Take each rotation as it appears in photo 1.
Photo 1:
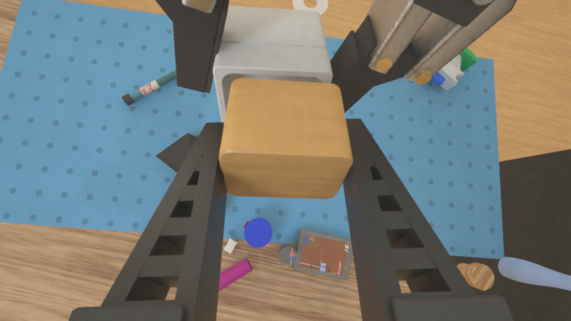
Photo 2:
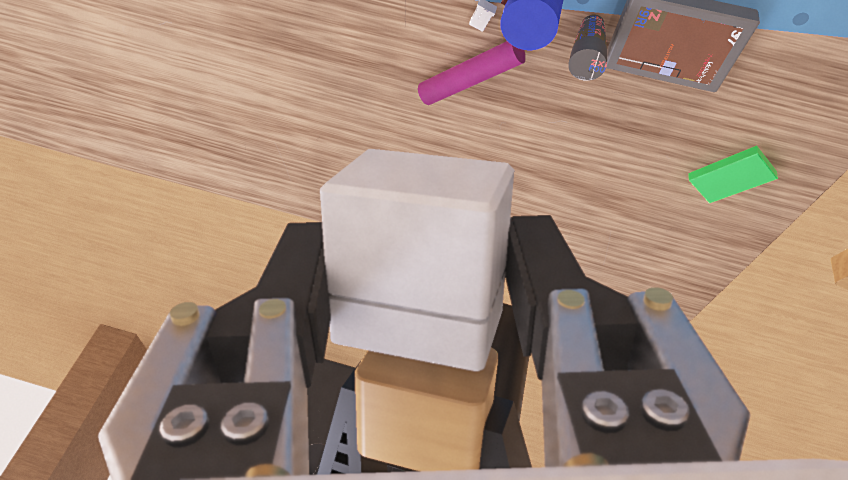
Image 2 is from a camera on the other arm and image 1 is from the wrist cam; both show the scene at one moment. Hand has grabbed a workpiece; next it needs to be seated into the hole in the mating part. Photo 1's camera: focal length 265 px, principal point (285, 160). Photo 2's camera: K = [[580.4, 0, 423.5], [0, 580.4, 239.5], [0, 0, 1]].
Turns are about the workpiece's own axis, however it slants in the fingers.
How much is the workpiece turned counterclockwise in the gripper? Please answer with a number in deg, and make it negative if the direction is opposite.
-5.1
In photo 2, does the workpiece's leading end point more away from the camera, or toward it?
Toward
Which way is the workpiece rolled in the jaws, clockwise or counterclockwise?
Clockwise
